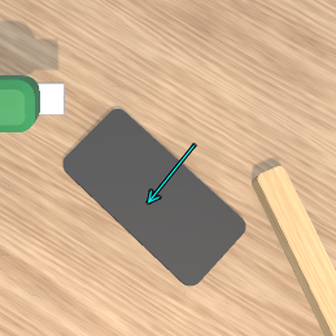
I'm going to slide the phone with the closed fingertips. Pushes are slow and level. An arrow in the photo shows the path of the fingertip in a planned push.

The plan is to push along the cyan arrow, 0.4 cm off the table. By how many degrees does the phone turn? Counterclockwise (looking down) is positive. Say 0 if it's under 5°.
0
